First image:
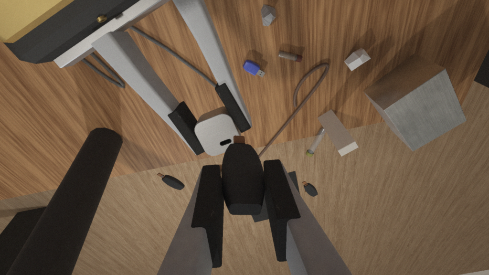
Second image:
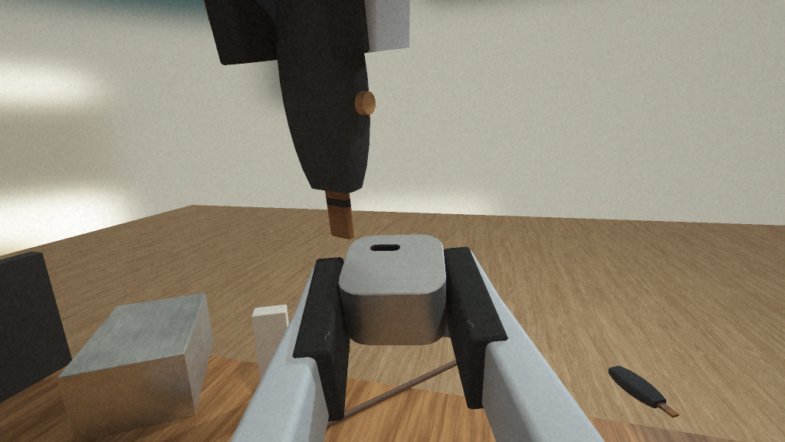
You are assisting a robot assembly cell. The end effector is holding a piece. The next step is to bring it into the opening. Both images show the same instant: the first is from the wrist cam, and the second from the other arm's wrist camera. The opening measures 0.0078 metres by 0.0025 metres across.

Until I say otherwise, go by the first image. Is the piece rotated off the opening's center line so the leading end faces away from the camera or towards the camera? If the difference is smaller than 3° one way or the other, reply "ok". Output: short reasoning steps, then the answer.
If it were straight, the piece would be seen about 24° from end-on
It's seen about 30° from end-on
Its rear end leans 30 - 24 = 6° away from the camera, so its leading end points towards the camera
=> towards

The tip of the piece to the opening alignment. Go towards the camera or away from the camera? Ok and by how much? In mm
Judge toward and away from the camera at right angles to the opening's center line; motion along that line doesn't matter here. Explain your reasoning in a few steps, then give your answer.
The first image: leading end at (238, 137), opening at (225, 142)
The second image: leading end at (342, 235), opening at (385, 247)
Let g be the gap along the axis, d the offset away from the first image's camera, and s the offset to the right in the first image
s ≈ 8.8 mm
In the first image it looks -4.5 mm out along the axis: 0.43 g + 0.9 d - 0.06 s = -4.5
In the second image it looks 4.3 mm out along the axis: 0.84 g + 0.44 d + 0.31 s = 4.3
Solving: g = 5.6 mm, d = -7.1 mm
=> 7.1 mm away

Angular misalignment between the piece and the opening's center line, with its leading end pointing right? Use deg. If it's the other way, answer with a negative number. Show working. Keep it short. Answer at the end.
Leading end at (238, 137)
50 mm back along its center line: (243, 190)
If it were straight, that would be at (238, 181)
The difference has a component of 5.6 px right
At about 2.15 px/mm, that's 5.6 / 2.15 = 2.6 mm
Its rear end leans asin(2.6 / 50) = 3° that way, so its leading end points left
=> -3

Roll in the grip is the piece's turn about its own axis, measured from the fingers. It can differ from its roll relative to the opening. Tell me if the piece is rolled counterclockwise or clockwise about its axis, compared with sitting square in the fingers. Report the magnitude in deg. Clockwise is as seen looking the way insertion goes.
9° clockwise

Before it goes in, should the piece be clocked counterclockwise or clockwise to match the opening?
counterclockwise

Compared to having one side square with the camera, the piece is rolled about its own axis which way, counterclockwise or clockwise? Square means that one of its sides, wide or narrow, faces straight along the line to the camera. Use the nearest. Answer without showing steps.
clockwise
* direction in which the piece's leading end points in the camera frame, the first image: [-0.07, -0.50, 0.86]
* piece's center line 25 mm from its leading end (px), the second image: (331, 144)
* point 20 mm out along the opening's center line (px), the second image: (379, 182)
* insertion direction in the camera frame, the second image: [0.07, 0.88, 0.48]
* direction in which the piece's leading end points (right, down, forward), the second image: [0.06, 0.92, 0.38]
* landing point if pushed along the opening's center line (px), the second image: (345, 253)
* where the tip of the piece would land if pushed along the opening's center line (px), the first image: (239, 133)
